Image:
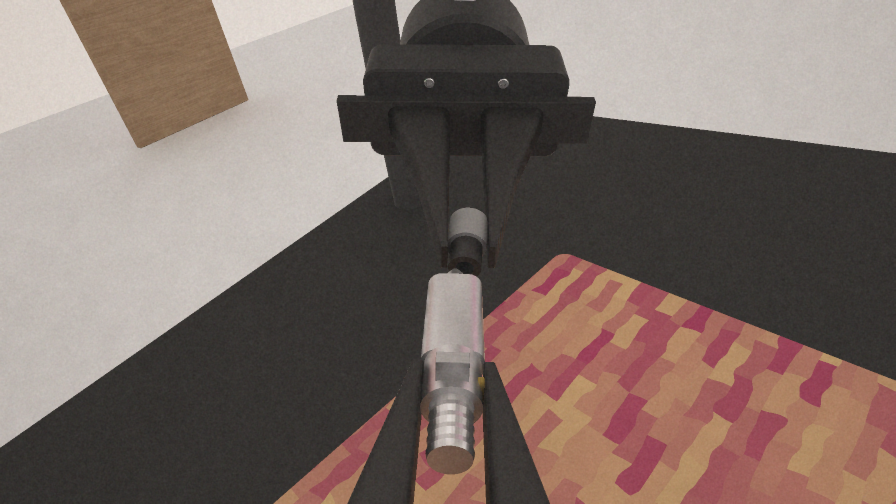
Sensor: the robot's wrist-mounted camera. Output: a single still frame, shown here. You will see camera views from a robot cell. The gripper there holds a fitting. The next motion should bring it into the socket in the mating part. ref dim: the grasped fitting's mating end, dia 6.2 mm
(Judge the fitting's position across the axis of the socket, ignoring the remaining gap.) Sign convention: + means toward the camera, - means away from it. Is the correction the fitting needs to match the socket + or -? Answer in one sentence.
The correction is -.
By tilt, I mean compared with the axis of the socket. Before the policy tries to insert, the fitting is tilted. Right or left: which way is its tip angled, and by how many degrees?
Left, 3 degrees
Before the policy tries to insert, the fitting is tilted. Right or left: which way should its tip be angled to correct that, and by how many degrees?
Right, 3 degrees
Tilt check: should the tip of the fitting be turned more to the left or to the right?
right
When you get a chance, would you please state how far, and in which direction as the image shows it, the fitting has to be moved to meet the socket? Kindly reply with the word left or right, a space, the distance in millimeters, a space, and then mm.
right 3.0 mm
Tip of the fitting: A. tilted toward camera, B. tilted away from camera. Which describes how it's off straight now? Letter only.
B
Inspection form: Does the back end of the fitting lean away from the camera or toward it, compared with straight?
The back end leans 13° toward the camera.
